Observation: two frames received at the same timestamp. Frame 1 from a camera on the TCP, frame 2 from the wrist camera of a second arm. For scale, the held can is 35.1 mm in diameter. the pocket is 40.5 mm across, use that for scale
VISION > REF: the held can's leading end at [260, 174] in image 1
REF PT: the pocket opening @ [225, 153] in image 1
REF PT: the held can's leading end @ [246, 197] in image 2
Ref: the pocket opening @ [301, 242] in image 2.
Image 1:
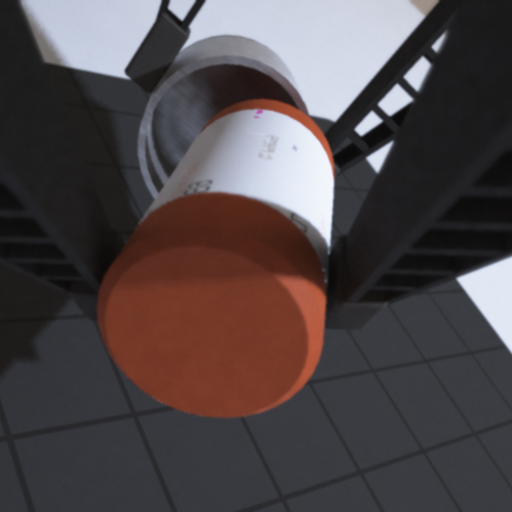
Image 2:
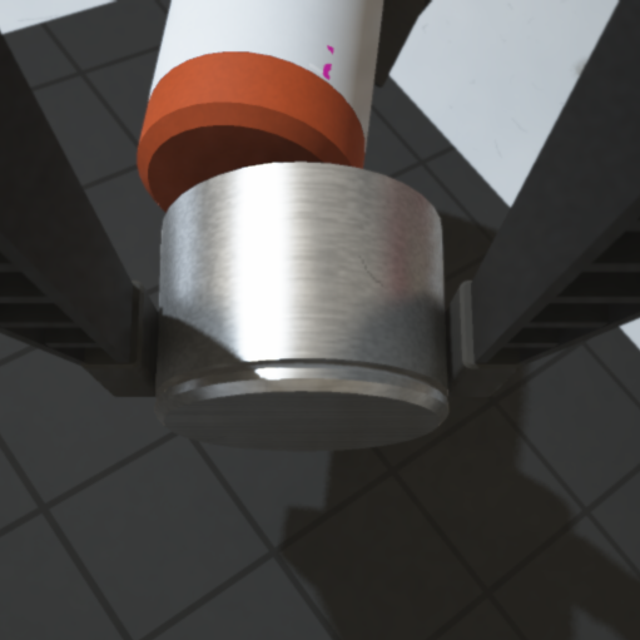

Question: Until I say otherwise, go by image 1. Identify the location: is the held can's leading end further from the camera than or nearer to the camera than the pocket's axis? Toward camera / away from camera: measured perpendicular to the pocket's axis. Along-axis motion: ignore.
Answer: Further
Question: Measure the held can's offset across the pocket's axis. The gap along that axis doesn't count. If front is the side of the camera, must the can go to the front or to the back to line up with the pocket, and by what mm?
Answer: To the front, 4 mm.
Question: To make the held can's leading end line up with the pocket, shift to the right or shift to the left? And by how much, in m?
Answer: Left, 0.008 m
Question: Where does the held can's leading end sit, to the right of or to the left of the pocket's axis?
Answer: Right
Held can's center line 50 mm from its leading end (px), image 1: [227, 273]
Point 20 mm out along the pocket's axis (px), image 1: [225, 182]
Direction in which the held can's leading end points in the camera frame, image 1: [0.20, -0.61, 0.77]
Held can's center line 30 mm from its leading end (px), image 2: [273, 48]
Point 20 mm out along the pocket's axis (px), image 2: [301, 129]
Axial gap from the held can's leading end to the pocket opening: 0.006 m
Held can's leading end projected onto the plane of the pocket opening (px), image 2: [246, 233]
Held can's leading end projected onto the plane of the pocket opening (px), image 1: [259, 165]
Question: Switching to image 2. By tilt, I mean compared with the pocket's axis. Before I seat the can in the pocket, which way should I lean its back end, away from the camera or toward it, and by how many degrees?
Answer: Toward the camera, by 6.1 degrees.
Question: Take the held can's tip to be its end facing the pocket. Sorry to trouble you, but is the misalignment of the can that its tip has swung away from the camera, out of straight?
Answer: No
